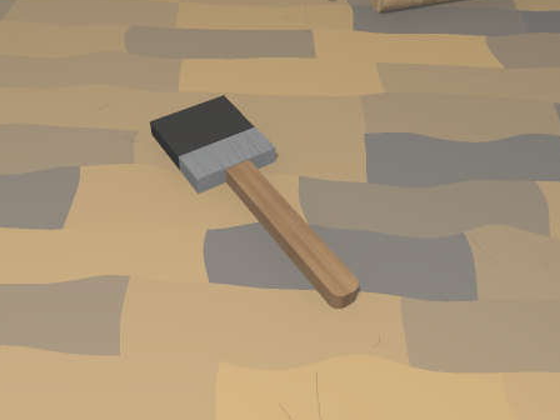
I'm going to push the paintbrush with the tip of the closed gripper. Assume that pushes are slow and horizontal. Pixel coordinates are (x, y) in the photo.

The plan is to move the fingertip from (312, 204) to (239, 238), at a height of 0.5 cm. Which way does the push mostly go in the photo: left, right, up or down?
left

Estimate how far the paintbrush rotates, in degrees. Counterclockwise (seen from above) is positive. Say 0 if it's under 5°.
-24
